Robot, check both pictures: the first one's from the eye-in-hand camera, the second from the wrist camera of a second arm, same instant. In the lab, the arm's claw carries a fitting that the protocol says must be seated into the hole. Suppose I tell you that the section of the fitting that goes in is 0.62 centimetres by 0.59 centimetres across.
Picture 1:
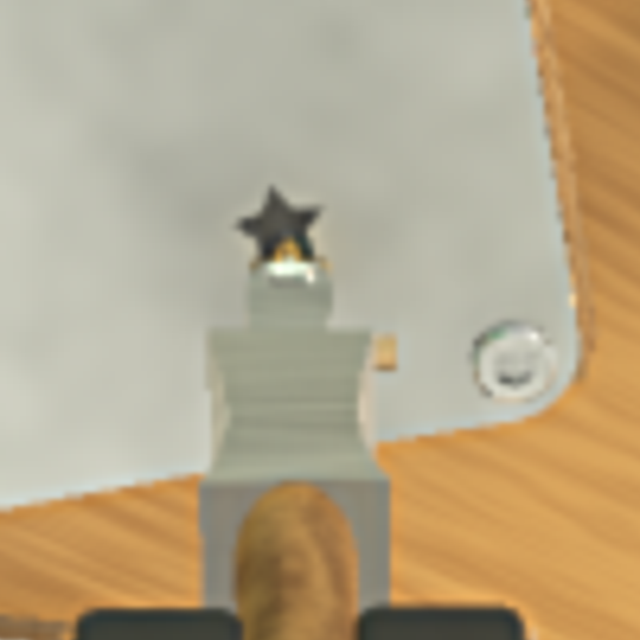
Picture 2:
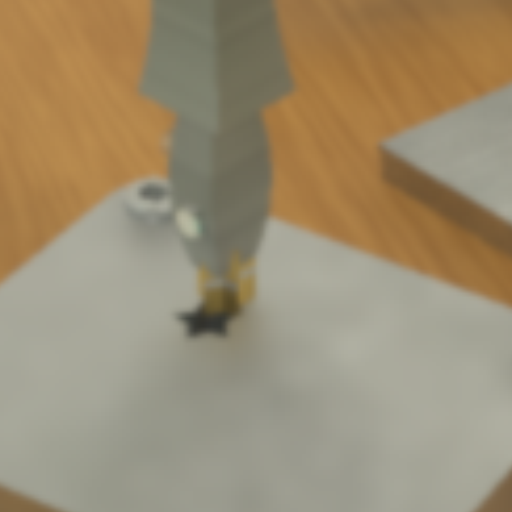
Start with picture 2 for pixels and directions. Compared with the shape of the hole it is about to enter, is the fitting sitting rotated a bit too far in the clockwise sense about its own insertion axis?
Yes
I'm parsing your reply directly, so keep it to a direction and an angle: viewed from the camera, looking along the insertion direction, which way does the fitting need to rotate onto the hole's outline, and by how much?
counterclockwise 10°
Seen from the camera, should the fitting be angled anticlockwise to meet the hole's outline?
Yes
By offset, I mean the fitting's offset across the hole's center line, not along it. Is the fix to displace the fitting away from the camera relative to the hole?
No
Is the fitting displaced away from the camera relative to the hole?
Yes
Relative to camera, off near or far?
Far
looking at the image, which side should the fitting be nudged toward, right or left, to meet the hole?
left
